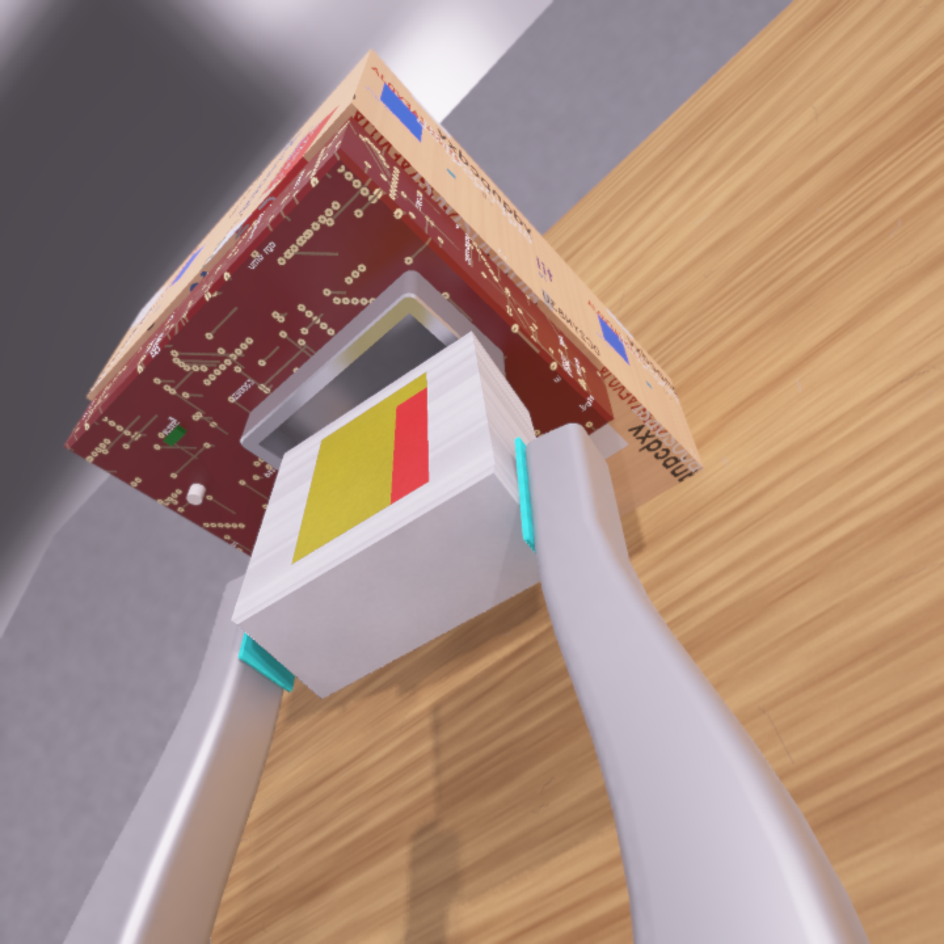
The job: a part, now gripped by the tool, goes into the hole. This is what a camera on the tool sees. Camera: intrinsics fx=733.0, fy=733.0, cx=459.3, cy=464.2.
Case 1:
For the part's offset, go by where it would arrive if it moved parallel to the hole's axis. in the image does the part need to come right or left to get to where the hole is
left

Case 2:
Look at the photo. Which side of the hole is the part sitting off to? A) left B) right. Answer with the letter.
B

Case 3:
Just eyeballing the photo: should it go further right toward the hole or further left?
It should go further left.

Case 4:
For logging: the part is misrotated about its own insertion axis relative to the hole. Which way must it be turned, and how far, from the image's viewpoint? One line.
counterclockwise 9.5 degrees

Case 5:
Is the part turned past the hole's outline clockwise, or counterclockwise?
clockwise

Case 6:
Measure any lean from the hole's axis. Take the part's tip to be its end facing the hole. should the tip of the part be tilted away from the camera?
no

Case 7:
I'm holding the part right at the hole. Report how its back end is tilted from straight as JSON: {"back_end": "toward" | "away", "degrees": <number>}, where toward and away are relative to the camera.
{"back_end": "toward", "degrees": 11.4}

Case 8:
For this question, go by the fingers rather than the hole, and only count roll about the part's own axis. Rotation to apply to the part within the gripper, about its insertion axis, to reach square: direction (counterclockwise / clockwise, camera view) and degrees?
clockwise, 2.0°
